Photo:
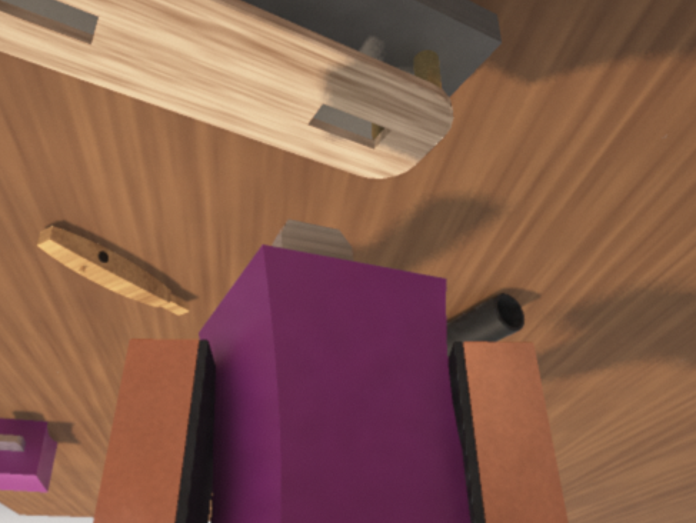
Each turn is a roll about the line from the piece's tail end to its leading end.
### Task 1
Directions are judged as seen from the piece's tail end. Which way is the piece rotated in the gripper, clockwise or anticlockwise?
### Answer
Clockwise

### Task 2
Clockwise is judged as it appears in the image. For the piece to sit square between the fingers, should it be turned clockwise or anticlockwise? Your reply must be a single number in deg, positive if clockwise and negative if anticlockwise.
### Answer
-26

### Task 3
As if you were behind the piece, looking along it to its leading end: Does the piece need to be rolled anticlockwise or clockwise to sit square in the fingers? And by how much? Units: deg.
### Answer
26° anticlockwise

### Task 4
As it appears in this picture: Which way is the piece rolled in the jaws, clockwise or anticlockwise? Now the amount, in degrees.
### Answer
26° clockwise
